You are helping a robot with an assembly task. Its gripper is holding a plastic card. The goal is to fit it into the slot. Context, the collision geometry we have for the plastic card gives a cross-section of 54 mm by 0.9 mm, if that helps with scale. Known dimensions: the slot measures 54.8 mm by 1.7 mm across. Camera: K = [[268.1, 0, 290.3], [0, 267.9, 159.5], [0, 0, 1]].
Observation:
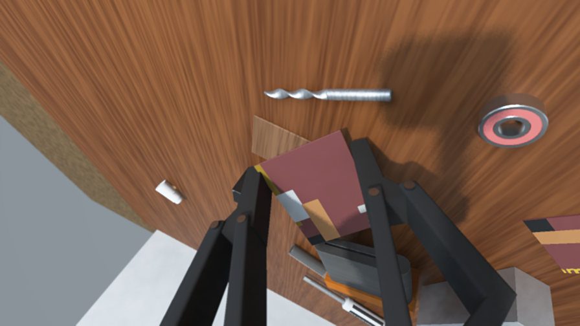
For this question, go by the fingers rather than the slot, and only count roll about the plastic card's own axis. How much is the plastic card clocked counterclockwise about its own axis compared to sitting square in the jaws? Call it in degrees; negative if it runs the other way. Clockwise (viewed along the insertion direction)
+3
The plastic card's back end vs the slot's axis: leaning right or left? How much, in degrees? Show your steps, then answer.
Leading end at [345, 234]
50 mm back along its center line: [319, 190]
If it were straight, that would be at [331, 191]
The difference has a component of 11.0 px left
At about 1.6 px/mm, that's 11.0 / 1.6 = 6.9 mm
Its back end leans asin(6.9 / 50) = 8° that way, so its leading end points right
Answer: 8 deg left
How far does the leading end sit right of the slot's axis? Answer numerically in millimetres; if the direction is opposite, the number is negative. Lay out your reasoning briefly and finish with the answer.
Leading end at [345, 234], slot at [357, 251]
Gap along the axis ≈ 23.2 mm
Pushed straight in, it lands at [350, 250]
Its miss has a component of 5.5 px left
Scale that way ≈ 1.28 px/mm
Offset = 5.5 / 1.28 = 4.3 mm
Answer: -4.3
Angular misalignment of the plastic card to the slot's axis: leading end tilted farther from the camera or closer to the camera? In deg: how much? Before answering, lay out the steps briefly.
Leading end at [345, 234]
50 mm back along its center line: [319, 190]
If it were straight, that would be at [331, 191]
The difference has a component of 5.3 px farther from the camera
At about 1.19 px/mm, that's 5.3 / 1.19 = 4.5 mm
Its back end leans asin(4.5 / 50) = 5° that way, so its leading end points closer to the camera
Answer: 5 deg closer
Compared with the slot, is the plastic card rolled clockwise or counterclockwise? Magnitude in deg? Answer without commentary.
30 deg counterclockwise
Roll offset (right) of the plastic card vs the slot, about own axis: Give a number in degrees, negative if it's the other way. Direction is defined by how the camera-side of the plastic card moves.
+30
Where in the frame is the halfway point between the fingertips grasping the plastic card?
[308, 165]
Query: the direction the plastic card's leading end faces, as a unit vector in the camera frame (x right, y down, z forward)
[0.44, 0.72, 0.54]
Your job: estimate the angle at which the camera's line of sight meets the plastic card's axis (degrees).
38
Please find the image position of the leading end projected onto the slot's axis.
[352, 236]
